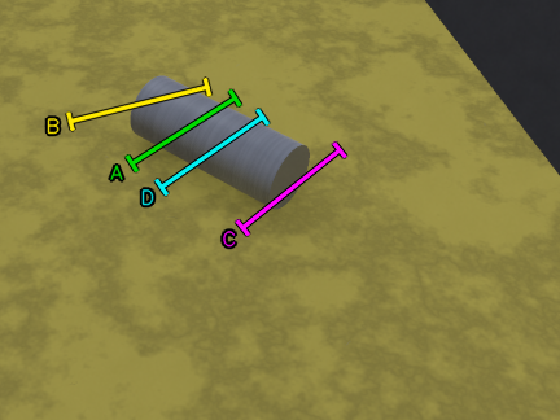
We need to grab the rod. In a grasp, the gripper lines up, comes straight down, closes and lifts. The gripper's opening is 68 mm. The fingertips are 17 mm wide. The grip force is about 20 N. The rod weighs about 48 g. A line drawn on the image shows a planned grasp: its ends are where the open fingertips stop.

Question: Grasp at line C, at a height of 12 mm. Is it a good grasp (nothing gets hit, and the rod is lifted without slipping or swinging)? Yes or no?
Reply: Yes
